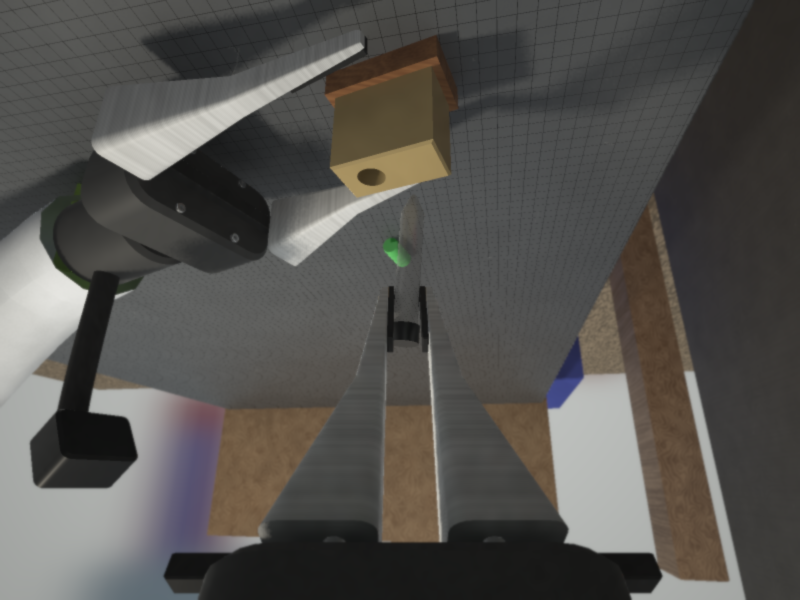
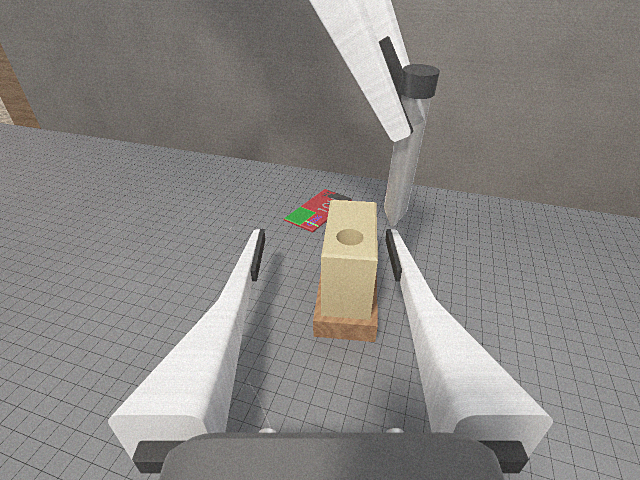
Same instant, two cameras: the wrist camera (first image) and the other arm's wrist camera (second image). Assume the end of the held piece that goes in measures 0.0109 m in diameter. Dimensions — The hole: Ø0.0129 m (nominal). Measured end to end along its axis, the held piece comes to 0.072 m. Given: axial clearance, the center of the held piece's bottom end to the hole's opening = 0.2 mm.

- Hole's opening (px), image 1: (371, 177)
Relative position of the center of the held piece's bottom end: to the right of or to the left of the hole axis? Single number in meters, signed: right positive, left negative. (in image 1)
0.0197
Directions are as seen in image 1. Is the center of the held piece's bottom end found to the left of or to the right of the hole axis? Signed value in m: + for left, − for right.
-0.0197
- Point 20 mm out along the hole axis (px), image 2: (352, 200)
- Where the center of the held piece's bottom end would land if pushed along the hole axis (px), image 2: (392, 224)
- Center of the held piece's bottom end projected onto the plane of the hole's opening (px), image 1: (413, 195)
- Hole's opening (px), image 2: (349, 236)
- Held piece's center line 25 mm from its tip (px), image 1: (410, 243)
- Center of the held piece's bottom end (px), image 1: (413, 196)
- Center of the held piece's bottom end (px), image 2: (392, 224)
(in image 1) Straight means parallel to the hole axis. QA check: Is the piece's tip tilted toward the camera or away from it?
The tip is tilted 3° toward the camera.
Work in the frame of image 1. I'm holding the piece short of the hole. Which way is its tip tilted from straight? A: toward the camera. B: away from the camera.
A
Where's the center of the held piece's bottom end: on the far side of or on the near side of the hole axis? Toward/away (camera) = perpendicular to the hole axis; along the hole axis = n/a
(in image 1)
Far side
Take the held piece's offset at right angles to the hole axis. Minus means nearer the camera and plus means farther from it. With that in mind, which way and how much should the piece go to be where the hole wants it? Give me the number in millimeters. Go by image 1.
-13.5 mm
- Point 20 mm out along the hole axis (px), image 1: (370, 215)
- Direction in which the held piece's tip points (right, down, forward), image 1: [0.07, -0.94, 0.32]
